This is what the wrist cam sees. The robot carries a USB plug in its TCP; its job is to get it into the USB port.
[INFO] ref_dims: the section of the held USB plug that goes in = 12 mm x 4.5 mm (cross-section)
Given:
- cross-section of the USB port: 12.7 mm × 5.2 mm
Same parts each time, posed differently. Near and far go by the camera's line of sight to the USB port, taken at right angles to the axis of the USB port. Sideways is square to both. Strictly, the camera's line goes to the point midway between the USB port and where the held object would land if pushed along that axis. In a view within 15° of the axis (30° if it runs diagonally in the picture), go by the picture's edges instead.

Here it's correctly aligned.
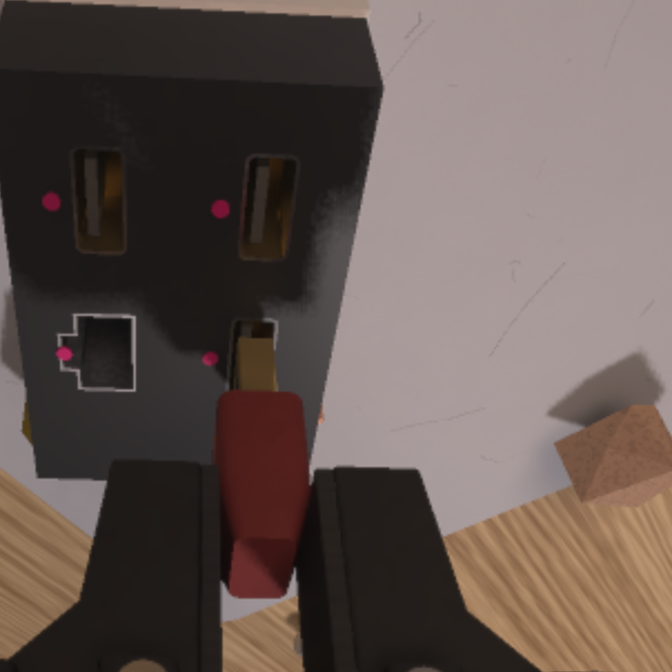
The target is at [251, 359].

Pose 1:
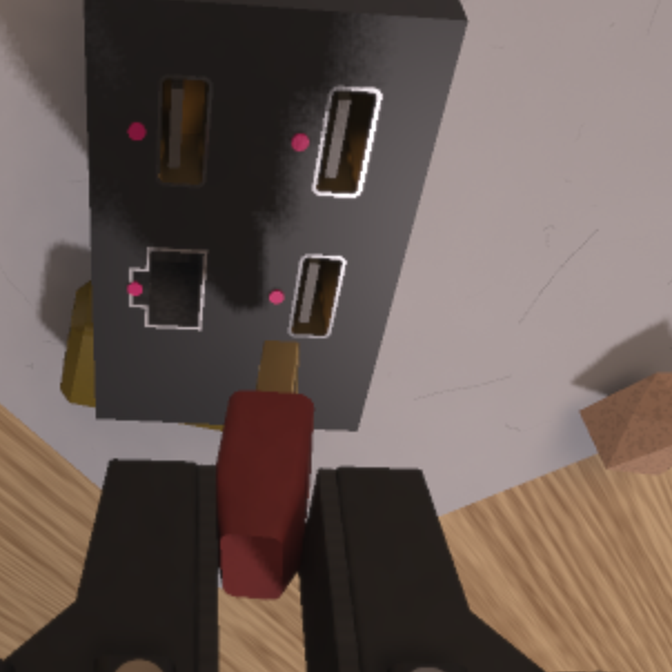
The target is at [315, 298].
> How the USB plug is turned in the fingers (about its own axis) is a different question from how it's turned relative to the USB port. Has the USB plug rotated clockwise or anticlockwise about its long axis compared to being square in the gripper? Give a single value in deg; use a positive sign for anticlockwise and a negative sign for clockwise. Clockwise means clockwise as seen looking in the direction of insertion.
6
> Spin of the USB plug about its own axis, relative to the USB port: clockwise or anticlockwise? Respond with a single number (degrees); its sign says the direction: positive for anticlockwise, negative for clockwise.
7
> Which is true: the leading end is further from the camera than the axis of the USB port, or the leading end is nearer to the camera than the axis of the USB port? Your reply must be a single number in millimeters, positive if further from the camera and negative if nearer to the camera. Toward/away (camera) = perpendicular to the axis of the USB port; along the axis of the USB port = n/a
2.6
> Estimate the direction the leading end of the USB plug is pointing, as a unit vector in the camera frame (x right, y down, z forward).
[0.15, -0.76, 0.64]

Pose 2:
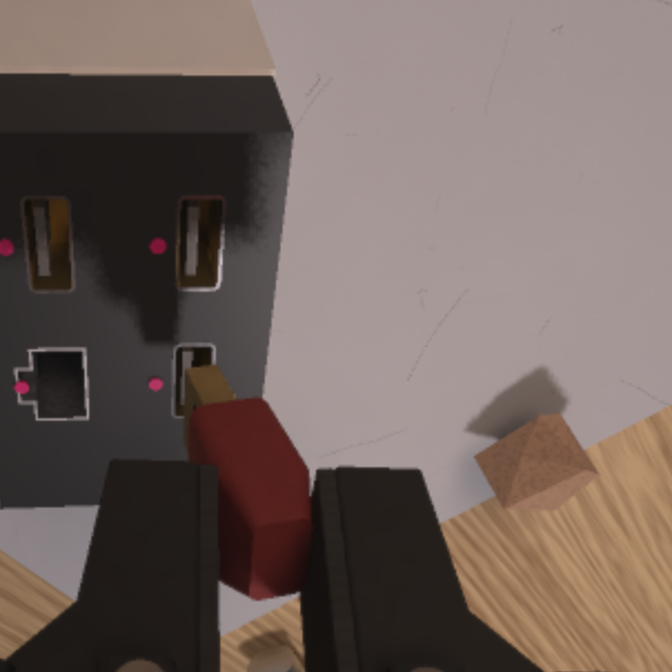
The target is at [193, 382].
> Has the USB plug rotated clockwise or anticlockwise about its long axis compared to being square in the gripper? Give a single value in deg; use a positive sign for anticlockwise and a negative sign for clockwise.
2
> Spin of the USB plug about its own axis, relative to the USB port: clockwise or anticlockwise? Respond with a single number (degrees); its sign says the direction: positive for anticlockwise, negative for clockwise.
0
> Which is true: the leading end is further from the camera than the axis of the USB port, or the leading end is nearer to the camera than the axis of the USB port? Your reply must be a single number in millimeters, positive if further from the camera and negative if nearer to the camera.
-5.2
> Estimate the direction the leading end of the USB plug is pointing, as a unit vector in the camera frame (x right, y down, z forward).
[-0.28, -0.62, 0.73]

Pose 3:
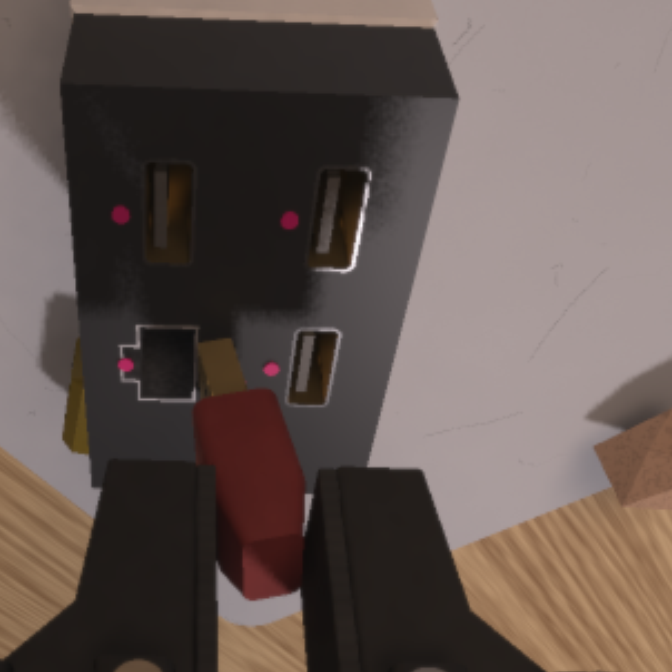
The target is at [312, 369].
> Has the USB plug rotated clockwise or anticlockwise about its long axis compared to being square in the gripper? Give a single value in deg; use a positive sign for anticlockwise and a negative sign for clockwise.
6
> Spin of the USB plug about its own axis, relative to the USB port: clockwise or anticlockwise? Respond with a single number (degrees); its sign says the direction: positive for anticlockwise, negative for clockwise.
5
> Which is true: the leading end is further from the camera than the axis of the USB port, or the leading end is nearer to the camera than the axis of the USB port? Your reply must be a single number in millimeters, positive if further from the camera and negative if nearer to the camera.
-2.0
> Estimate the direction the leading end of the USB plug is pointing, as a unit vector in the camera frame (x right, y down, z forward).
[-0.19, -0.76, 0.62]

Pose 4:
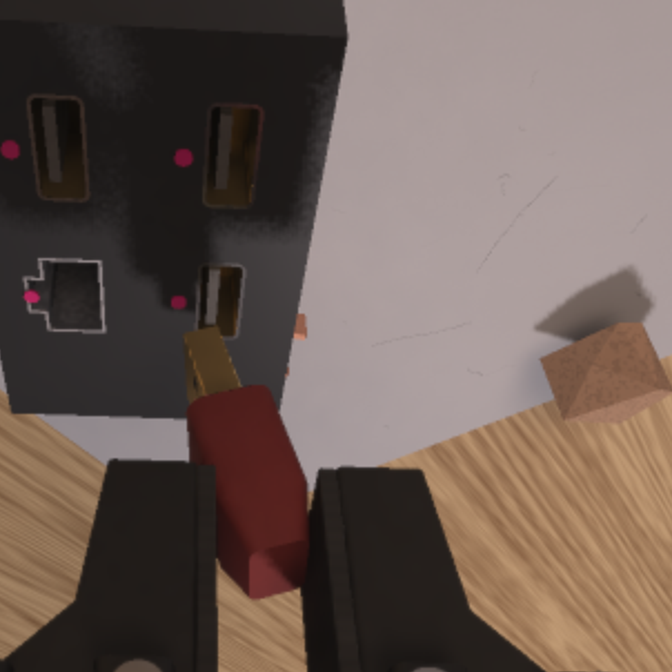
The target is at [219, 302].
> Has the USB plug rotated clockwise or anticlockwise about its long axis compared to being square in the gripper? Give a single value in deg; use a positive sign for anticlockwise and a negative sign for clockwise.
5
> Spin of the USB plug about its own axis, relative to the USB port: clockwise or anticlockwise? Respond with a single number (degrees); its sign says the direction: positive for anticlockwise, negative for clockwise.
4
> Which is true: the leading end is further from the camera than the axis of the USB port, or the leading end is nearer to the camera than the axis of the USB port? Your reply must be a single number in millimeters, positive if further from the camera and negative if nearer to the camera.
1.1
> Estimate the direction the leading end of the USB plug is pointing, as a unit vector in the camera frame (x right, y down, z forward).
[-0.26, -0.81, 0.52]

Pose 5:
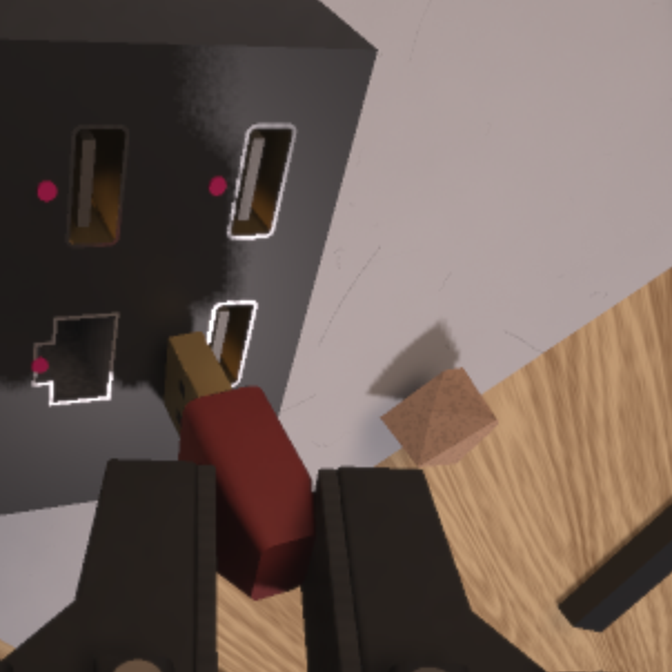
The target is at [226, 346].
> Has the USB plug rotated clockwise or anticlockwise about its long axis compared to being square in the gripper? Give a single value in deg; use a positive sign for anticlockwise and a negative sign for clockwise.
-2
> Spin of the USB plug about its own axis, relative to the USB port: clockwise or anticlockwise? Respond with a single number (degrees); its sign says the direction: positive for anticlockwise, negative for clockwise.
7
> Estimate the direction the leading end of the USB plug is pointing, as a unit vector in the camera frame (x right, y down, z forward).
[-0.36, -0.78, 0.51]

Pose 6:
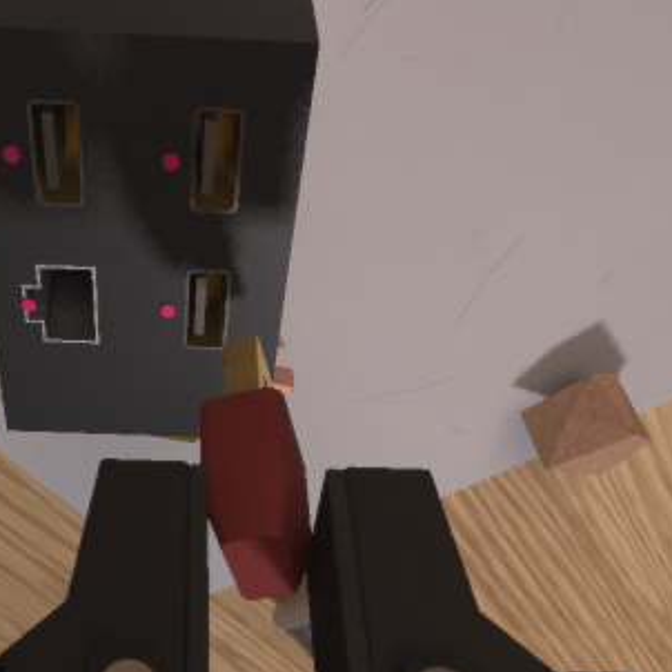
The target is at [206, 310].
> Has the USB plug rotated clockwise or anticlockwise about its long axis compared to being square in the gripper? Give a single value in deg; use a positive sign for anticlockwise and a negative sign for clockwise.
19
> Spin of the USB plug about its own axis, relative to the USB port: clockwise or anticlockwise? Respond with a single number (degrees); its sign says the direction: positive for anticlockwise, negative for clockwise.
19
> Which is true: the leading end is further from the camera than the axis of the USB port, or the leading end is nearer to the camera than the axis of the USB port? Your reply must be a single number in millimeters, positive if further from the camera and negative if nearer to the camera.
0.3
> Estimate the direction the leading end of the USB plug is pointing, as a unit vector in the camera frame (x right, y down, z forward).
[0.00, -0.77, 0.63]

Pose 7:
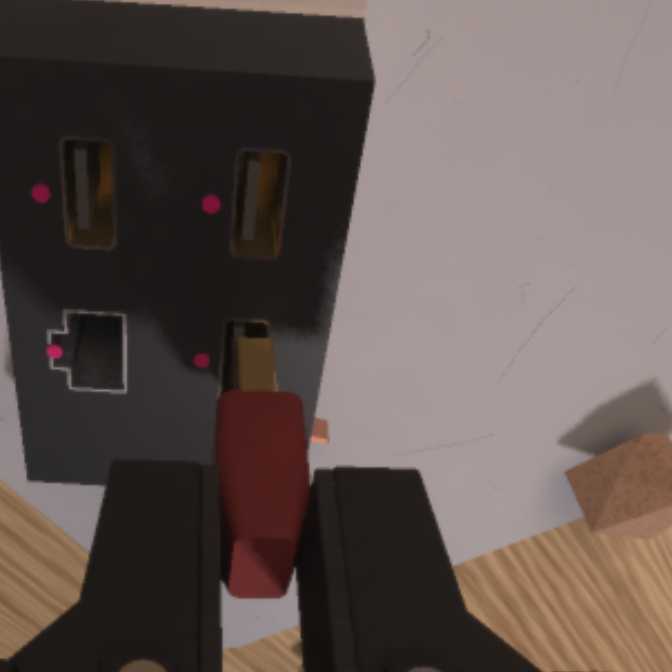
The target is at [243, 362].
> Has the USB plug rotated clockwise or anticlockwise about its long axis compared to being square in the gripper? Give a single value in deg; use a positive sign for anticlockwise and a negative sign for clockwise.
0
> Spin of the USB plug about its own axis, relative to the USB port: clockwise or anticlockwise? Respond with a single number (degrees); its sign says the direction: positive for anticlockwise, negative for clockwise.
0
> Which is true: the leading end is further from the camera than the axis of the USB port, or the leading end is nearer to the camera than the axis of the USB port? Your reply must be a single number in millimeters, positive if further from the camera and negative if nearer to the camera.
1.1
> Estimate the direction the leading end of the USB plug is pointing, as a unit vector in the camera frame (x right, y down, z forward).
[0.00, -0.77, 0.63]
